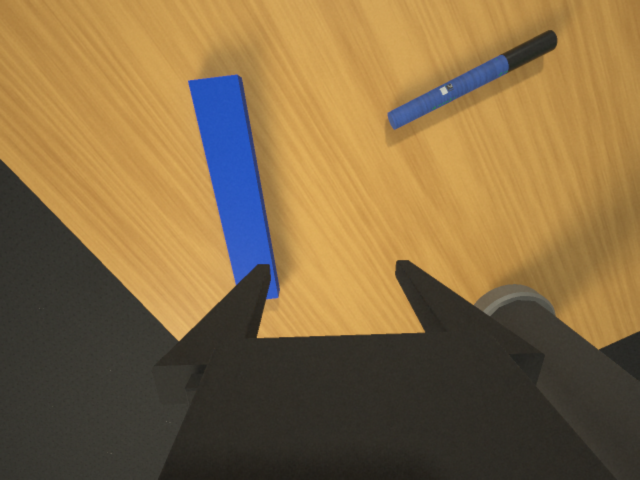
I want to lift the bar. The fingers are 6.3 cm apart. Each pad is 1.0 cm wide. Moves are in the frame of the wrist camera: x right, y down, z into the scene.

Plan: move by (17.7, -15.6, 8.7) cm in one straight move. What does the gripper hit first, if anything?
Nothing

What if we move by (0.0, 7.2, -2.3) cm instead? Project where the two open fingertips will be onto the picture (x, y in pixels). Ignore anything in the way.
(261, 446) and (408, 440)

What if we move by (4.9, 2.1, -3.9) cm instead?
(385, 339) and (551, 333)
